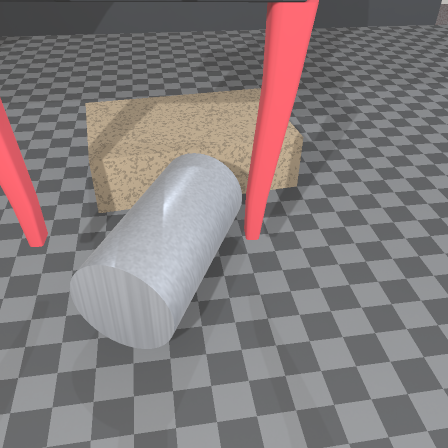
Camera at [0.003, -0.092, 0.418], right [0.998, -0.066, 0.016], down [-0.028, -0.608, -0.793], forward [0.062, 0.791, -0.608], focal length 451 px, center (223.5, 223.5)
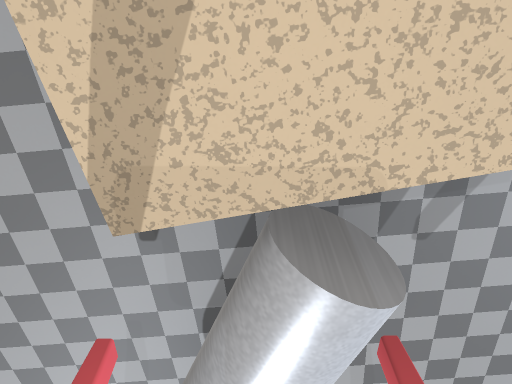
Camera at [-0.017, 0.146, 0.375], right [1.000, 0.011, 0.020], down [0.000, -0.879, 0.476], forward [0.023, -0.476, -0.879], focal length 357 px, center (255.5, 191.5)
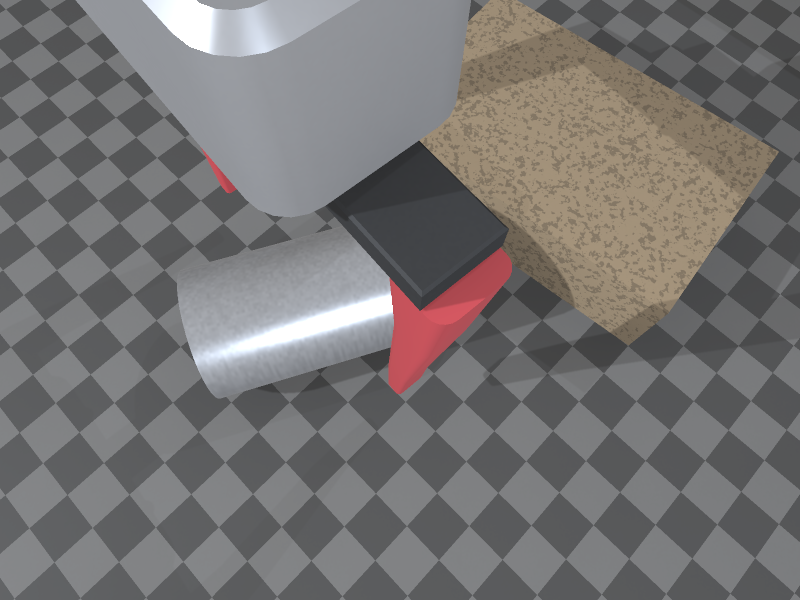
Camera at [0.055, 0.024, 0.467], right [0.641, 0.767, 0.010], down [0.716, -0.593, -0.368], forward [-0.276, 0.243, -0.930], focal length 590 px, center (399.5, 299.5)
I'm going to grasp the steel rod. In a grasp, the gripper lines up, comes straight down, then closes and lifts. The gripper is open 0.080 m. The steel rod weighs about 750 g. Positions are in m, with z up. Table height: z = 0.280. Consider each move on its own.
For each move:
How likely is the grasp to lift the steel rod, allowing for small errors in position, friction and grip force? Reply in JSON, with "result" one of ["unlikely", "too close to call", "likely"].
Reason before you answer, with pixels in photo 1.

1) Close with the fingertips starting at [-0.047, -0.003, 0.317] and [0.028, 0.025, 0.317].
Open fingertips: [23, 319] and [269, 247]
Their height above the table: 0.037 m
Way in: clear.
The fingers overlap it by 0.001 m from their tips.
They meet a corner or a slope.
That's too steep for friction to hold.
Answer: {"result": "unlikely"}

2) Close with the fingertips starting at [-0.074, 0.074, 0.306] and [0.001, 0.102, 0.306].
Open fingertips: [16, 200] and [190, 164]
Their height above the table: 0.026 m
Way in: clear.
The fingers overlap it by 0.005 m from their tips.
They only catch its edge, so the first finger pushes it aside.
Answer: {"result": "unlikely"}
